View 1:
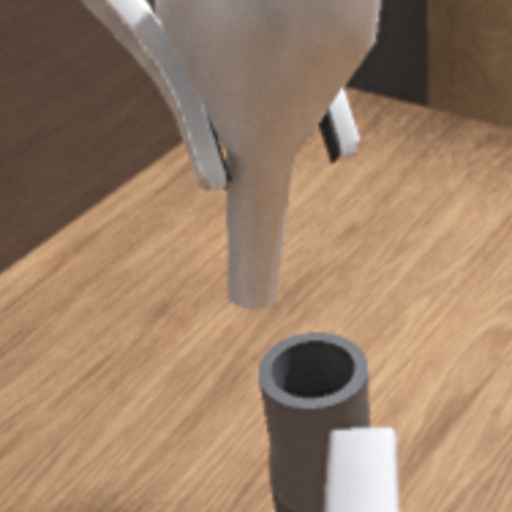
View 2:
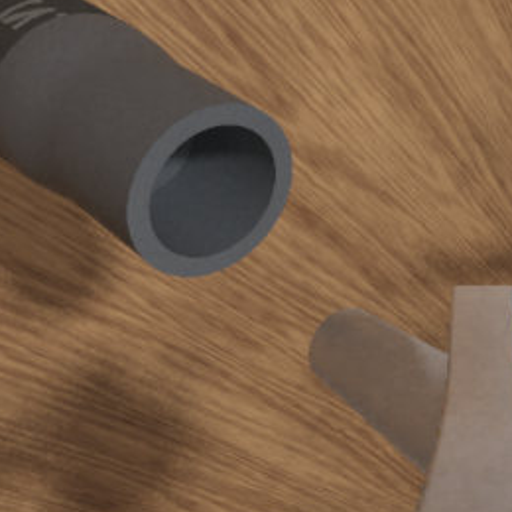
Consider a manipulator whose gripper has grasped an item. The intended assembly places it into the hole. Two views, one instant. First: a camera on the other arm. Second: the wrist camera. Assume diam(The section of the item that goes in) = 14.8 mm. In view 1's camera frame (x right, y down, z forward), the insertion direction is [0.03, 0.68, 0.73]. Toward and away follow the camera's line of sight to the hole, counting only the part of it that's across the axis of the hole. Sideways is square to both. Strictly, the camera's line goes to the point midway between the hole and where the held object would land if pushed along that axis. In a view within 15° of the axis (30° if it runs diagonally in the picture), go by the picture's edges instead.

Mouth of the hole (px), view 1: (313, 368)
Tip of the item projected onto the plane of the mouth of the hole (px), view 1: (266, 385)
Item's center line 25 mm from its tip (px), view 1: (257, 197)
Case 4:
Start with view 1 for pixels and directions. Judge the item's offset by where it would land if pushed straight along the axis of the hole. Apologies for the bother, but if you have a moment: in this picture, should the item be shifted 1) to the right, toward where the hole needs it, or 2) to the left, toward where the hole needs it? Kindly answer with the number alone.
1
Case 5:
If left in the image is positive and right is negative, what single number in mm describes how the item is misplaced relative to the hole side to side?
+13.0 mm
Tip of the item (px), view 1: (252, 297)
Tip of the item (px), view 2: (344, 345)
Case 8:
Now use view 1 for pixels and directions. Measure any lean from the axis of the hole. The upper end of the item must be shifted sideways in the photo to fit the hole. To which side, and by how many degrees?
Left, 11°
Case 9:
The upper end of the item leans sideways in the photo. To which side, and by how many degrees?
Right, 11°
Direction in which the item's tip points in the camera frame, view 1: [-0.13, 0.82, 0.56]
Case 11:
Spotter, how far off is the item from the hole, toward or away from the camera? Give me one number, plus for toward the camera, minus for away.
+4.3 mm
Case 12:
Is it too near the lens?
Yes
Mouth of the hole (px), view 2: (215, 192)
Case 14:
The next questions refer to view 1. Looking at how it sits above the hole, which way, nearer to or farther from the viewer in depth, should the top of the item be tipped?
Toward the viewer
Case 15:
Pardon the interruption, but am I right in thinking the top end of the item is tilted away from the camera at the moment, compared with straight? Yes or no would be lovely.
Yes
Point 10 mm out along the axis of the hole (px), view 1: (310, 340)
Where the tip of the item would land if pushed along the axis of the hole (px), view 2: (229, 260)
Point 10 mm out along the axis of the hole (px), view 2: (252, 217)
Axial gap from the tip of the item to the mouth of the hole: 29.7 mm
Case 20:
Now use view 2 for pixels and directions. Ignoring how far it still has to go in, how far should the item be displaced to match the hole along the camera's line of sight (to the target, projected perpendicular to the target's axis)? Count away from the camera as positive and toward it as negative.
-11.5 mm
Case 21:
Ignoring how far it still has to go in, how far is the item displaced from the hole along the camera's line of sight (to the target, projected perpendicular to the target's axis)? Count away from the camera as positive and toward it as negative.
+11.5 mm
